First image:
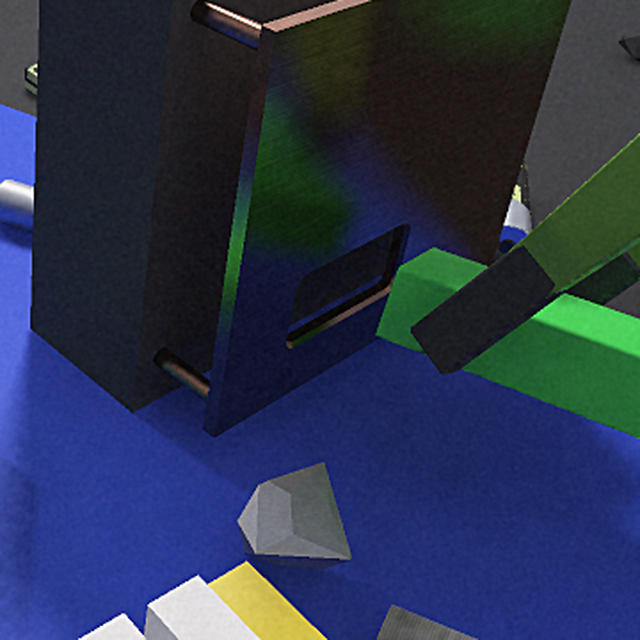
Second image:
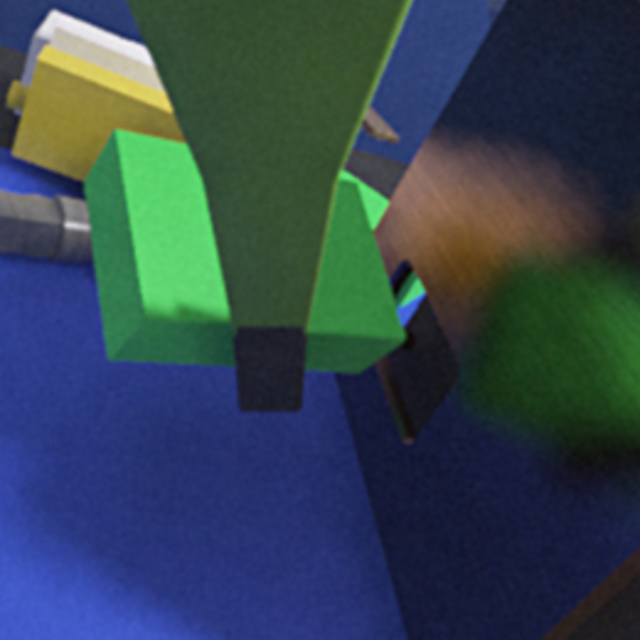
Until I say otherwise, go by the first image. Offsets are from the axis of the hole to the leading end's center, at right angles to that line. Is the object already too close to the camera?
Yes
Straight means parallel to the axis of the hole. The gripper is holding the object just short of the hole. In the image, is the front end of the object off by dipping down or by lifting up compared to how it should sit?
down
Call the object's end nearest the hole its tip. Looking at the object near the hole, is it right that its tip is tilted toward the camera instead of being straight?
Yes
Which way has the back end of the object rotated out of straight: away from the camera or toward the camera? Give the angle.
Away from the camera, 14°
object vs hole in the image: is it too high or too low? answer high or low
high
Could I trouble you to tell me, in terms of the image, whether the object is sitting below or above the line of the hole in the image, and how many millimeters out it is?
Above, 6 mm
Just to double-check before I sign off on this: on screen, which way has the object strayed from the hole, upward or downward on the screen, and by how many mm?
Upward, 6 mm
